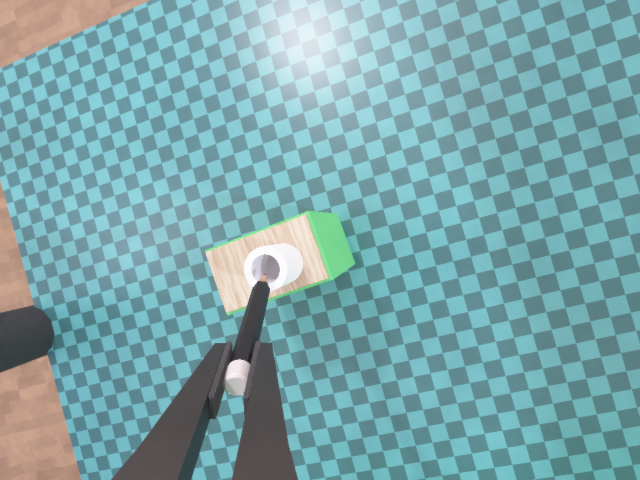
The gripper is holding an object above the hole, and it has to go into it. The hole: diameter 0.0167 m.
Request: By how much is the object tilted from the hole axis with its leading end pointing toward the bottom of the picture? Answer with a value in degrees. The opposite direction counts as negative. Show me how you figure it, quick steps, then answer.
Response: Leading end at (265, 273)
50 mm back along its center line: (253, 317)
If it were straight, that would be at (227, 286)
The difference has a component of 37.3 px toward the bottom of the picture
At about 2.28 px/mm, that's 37.3 / 2.28 = 16.4 mm
Its rear end leans asin(16.4 / 50) = 19° that way, so its leading end points toward the top of the picture
Answer: -19
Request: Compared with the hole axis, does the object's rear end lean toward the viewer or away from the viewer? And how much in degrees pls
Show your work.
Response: Leading end at (265, 273)
50 mm back along its center line: (253, 317)
If it were straight, that would be at (227, 286)
The difference has a component of 12.8 px toward the viewer
At about 2.12 px/mm, that's 12.8 / 2.12 = 6.0 mm
Its rear end leans asin(6.0 / 50) = 7° that way, so its leading end points away from the viewer
Answer: Toward, 7°
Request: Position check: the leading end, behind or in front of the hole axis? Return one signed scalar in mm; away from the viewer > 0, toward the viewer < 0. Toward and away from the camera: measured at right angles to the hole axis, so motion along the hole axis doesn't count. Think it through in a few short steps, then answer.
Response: Leading end at (265, 273), hole at (265, 269)
Gap along the axis ≈ 0.3 mm
Pushed straight in, it lands at (265, 273)
Its miss has a component of 1.3 px away from the viewer
Scale that way ≈ 1.72 px/mm
Offset = 1.3 / 1.72 = 0.8 mm
Answer: 0.8
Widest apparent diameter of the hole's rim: 30 px
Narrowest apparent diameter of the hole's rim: 29 px
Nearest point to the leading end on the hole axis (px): (265, 269)
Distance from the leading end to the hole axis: 2.4 mm
